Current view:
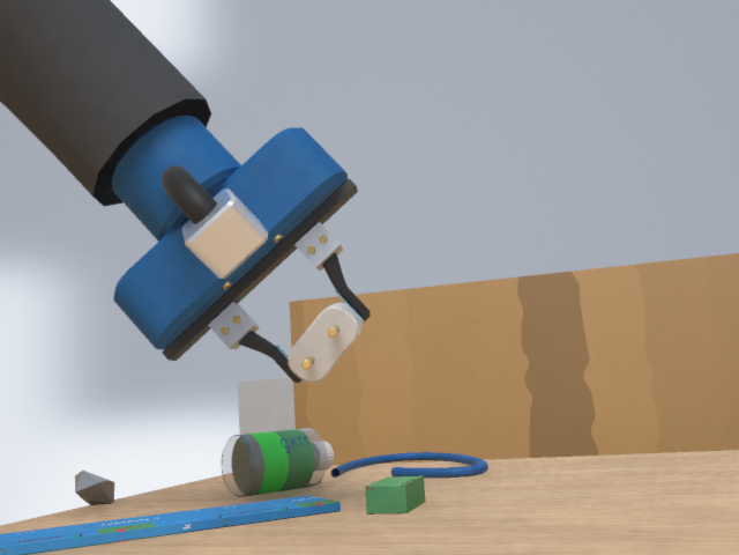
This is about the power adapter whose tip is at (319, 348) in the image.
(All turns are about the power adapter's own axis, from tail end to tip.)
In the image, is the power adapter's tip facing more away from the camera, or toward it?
toward
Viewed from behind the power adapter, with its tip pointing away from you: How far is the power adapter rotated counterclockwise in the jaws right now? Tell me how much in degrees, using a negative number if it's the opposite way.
-7.7
